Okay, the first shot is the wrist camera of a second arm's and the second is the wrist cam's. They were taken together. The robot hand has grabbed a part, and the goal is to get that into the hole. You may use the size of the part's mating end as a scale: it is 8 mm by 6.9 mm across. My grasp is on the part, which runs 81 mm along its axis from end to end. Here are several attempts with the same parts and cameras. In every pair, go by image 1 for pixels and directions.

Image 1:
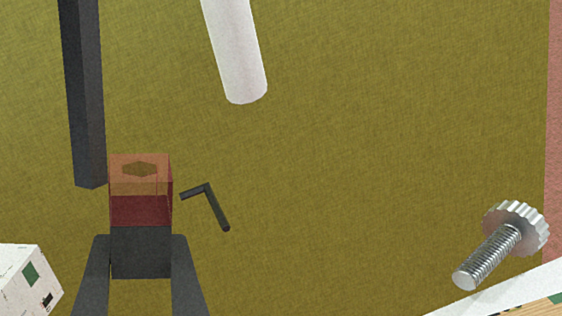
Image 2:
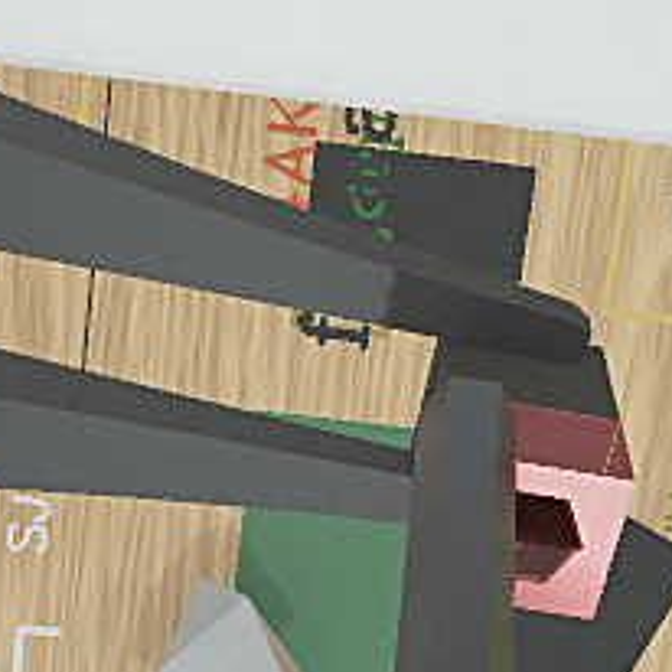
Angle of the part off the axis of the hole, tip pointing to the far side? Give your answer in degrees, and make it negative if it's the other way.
5.5

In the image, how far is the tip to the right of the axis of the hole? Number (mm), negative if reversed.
-10

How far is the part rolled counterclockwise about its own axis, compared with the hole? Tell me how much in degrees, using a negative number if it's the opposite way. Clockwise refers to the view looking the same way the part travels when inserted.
5.8

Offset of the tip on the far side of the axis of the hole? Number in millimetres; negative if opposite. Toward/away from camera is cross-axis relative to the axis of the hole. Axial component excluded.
-7

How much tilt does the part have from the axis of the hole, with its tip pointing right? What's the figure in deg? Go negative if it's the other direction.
1.1

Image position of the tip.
(91, 181)

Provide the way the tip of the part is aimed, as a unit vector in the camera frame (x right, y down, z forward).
[0.02, 0.79, 0.61]

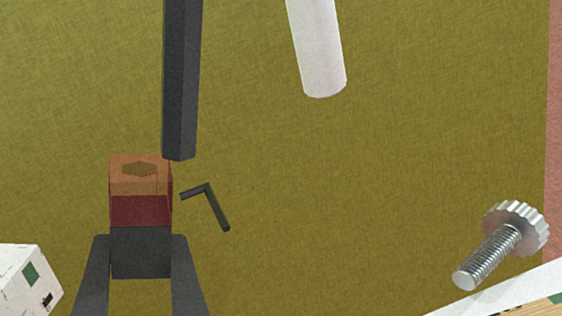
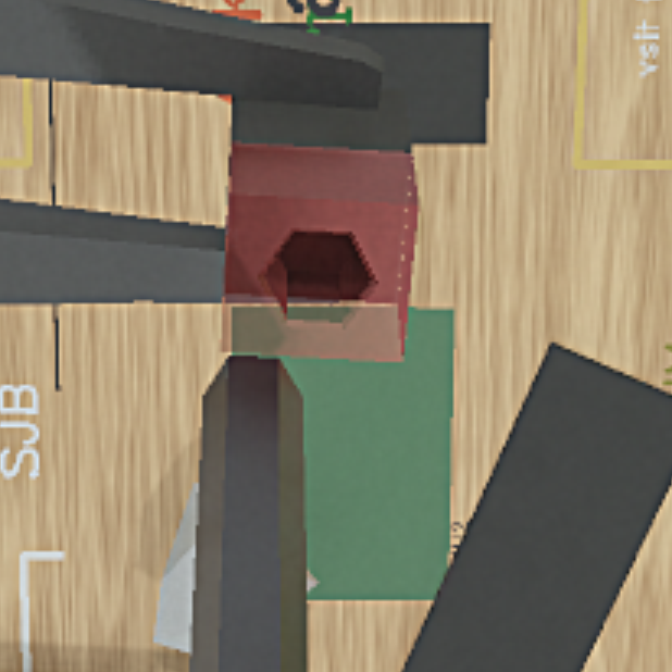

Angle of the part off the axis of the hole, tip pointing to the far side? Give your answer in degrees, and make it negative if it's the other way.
0.0

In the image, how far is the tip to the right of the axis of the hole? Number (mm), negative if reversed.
8

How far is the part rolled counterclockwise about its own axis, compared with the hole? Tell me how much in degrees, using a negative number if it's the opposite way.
2.6

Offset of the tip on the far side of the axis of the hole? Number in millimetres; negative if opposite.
-4

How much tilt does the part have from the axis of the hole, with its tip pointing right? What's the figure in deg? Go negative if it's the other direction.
0.0

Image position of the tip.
(177, 155)

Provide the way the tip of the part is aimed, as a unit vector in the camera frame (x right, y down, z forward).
[0.00, 0.85, 0.53]

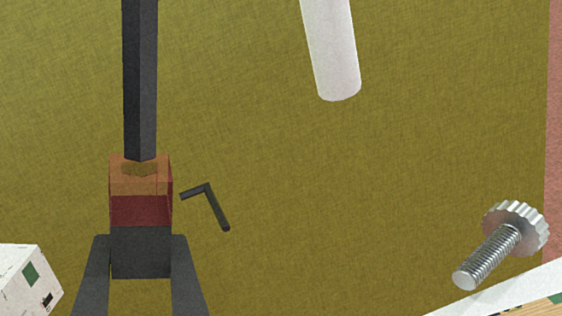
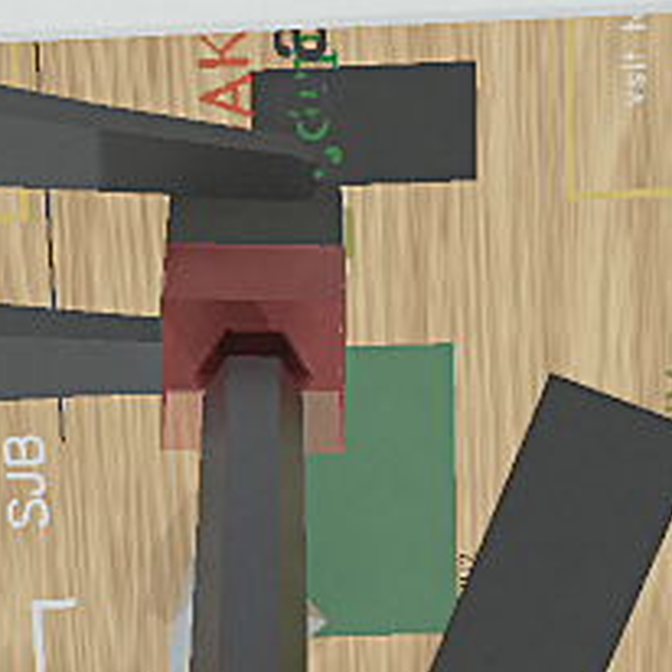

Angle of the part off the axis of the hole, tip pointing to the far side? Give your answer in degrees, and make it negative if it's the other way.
0.0

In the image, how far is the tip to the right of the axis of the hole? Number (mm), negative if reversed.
0

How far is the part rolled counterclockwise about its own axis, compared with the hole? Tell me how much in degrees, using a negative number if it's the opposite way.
0.0

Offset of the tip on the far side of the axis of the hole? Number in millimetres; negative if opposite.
0

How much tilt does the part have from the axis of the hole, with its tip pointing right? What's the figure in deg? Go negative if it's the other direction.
0.0

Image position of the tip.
(139, 155)

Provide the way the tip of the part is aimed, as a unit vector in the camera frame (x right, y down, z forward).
[0.00, 0.85, 0.53]

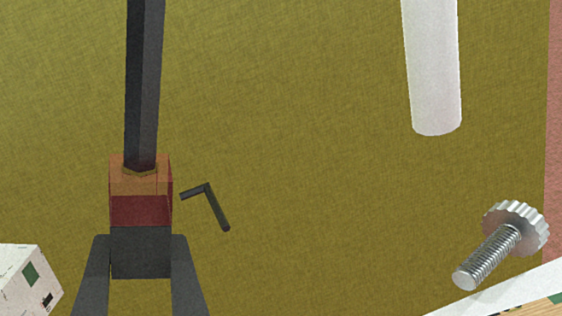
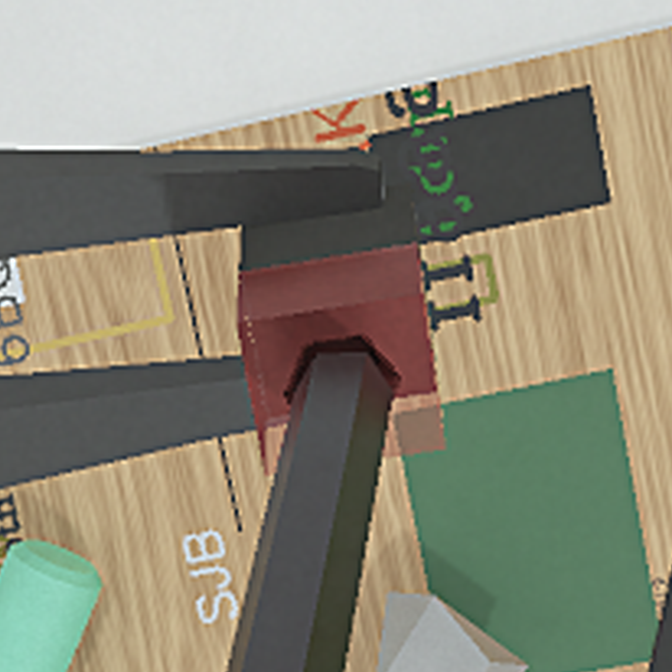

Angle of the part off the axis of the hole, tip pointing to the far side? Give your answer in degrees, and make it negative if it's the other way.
7.0

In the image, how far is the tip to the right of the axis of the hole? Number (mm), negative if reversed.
0

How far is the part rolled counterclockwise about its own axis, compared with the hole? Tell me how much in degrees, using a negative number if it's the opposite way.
-6.0

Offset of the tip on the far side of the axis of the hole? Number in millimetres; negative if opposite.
0

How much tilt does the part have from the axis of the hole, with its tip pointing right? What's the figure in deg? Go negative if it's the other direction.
-2.2

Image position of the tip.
(139, 164)

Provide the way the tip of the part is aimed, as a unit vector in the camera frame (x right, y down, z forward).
[-0.04, 0.78, 0.63]

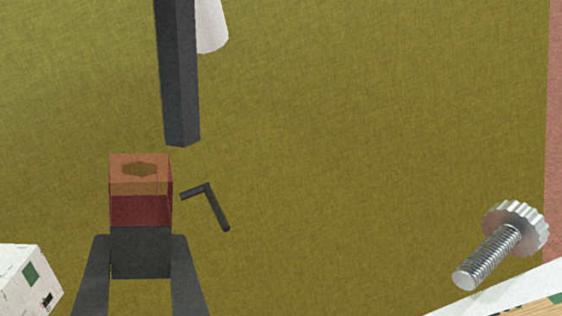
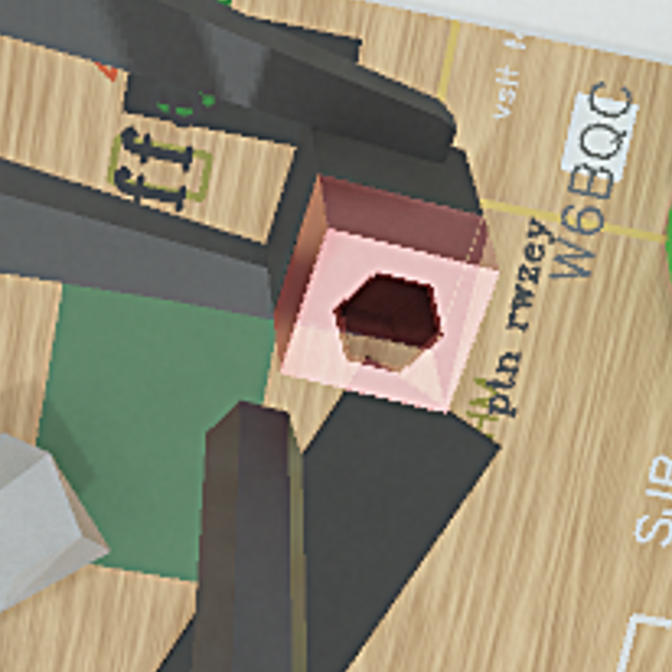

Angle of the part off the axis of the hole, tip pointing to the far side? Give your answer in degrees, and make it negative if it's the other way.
5.3

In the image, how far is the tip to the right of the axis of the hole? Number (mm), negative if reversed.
9

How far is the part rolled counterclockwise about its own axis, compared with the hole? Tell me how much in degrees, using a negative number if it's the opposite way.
2.0

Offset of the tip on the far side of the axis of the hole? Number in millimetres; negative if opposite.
-9

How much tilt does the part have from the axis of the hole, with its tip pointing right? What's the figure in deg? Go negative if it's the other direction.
5.3

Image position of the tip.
(181, 139)

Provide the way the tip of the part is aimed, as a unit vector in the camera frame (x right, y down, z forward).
[0.10, 0.79, 0.60]

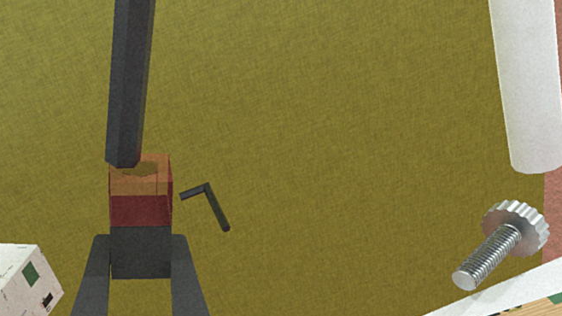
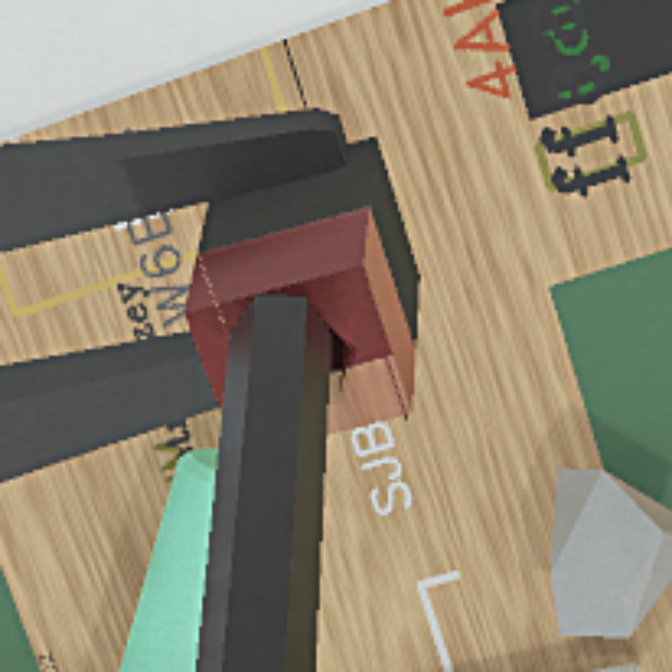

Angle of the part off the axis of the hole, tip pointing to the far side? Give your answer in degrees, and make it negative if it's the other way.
-0.2

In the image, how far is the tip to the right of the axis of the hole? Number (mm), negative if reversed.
-4

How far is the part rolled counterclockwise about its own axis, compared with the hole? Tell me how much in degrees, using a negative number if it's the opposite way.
-19.1

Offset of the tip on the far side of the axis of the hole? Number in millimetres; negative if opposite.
0

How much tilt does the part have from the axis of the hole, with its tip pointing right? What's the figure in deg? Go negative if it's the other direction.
-5.2

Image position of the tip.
(122, 162)

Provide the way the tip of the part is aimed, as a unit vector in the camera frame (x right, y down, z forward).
[-0.09, 0.85, 0.52]
